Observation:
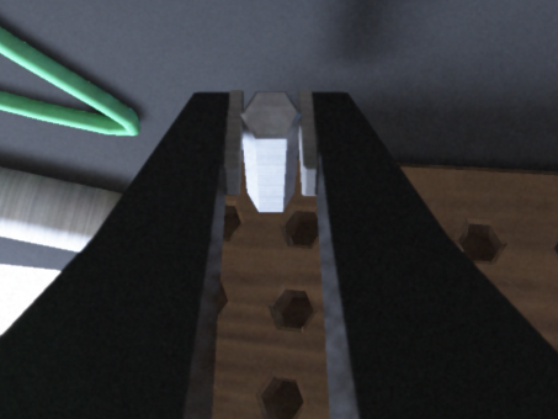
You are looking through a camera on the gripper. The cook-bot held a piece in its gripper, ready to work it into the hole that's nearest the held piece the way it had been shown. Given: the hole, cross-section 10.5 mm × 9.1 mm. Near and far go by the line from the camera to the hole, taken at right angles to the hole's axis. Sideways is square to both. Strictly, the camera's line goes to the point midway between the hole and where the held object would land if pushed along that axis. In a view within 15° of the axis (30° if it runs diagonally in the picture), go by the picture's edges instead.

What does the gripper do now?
Swing the piece's tail end 10° left and 7° away from the camera, pivoting on its tip. Twist it 8° clockwise, as seen from its tail end. Move the piece 2.1 mm right and 2.9 mm away from the camera. Then slide it straight in.
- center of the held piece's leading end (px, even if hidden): [270, 193]
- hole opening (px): [302, 226]
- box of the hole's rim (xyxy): [283, 209, 321, 244]
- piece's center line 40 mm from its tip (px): [270, 114]
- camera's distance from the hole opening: 18.2 cm
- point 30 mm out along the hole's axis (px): [279, 188]
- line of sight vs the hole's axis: 19°
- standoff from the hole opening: 37.1 mm
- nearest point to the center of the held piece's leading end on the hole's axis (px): [272, 177]
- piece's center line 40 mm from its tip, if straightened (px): [219, 111]
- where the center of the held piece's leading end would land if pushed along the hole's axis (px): [301, 240]
